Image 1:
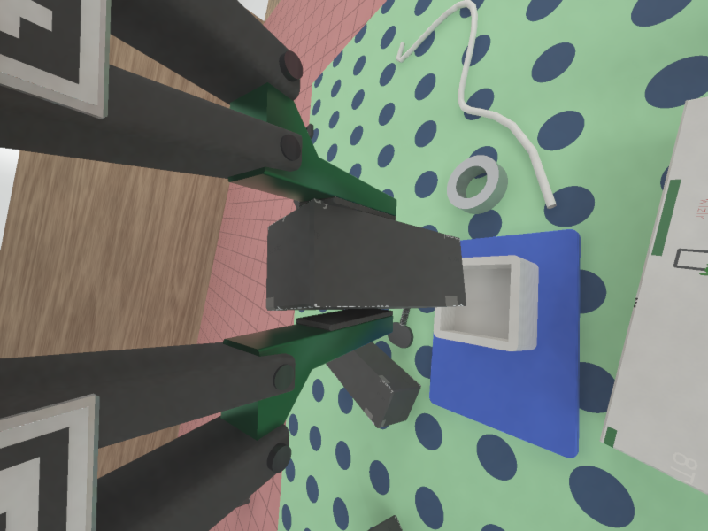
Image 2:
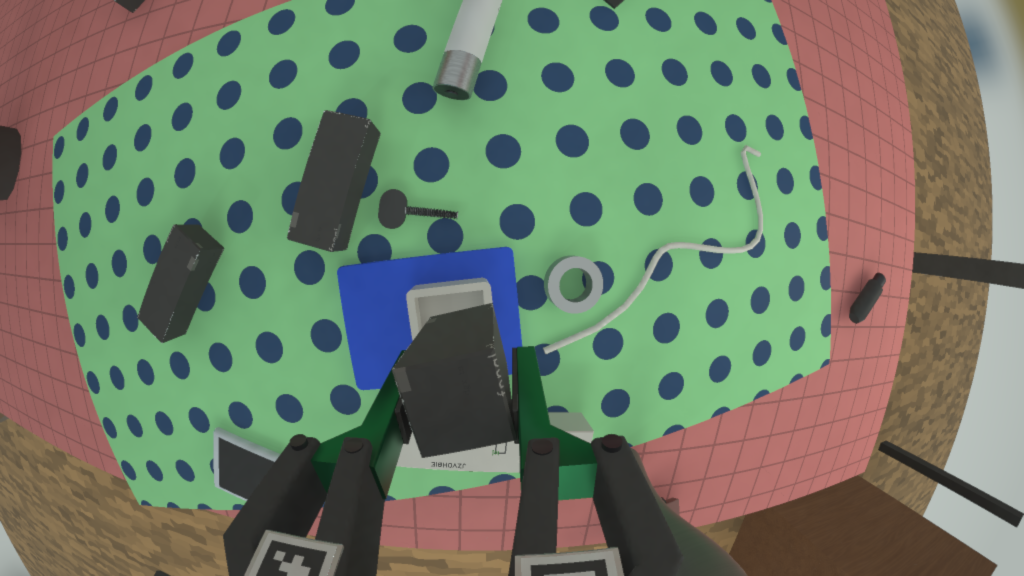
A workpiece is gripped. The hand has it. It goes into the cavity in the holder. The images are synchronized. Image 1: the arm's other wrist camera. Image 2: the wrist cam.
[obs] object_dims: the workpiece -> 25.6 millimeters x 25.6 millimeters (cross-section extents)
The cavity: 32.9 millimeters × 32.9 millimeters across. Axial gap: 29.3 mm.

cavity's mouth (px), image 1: [472, 299]
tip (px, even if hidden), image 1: [435, 275]
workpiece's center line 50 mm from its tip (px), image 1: [336, 265]
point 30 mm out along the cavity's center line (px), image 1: [434, 293]
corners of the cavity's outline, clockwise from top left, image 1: [443, 265], [511, 263], [508, 341], [439, 330]
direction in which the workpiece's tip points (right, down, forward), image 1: [0.77, 0.08, 0.63]
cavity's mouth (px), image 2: [452, 327]
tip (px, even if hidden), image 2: [469, 339]
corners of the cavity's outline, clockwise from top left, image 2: [414, 297], [483, 290], [490, 356], [423, 364]
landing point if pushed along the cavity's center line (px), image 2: [468, 324]
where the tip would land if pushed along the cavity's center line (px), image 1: [471, 283]

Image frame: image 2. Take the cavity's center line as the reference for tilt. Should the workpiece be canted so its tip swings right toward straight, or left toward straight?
Left

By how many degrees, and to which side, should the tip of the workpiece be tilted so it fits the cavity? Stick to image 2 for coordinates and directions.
4° to the left

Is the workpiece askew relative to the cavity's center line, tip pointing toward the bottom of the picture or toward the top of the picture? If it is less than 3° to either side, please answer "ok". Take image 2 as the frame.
ok

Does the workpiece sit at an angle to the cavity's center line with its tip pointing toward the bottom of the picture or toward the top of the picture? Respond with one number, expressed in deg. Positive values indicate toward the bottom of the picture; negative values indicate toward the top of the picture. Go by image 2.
0

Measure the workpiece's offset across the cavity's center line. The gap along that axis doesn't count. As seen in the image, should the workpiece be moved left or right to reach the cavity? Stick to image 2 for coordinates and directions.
Left

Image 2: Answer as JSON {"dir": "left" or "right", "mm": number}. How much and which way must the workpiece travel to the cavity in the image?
{"dir": "left", "mm": 7.4}

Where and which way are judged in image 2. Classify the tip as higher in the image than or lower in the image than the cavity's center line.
higher

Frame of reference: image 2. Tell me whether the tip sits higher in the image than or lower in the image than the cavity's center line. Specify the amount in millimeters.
higher, 1.6 mm

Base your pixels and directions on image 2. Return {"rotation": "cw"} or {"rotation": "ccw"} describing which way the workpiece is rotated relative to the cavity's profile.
{"rotation": "ccw"}

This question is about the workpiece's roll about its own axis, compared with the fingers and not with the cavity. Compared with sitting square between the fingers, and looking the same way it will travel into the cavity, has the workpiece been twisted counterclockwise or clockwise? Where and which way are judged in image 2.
counterclockwise

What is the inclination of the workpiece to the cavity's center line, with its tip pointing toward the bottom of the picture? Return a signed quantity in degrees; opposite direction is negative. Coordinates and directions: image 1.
-4

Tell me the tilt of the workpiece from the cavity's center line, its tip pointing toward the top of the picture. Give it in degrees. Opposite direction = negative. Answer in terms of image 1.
4
